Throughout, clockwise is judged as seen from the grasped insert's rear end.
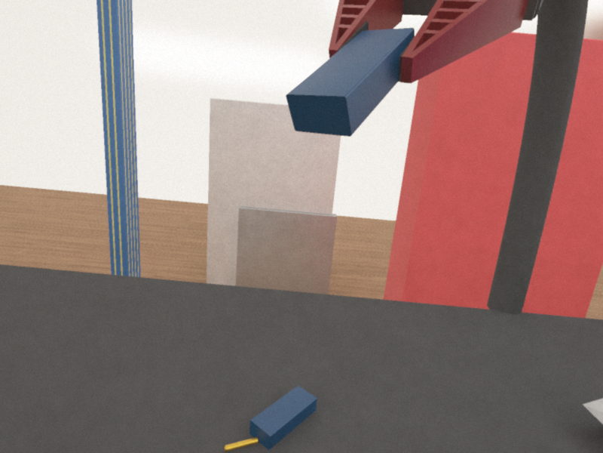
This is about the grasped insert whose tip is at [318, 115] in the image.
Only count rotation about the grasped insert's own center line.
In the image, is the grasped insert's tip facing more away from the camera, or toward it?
Toward

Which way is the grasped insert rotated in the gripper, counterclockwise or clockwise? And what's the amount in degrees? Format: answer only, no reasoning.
7.0 deg clockwise
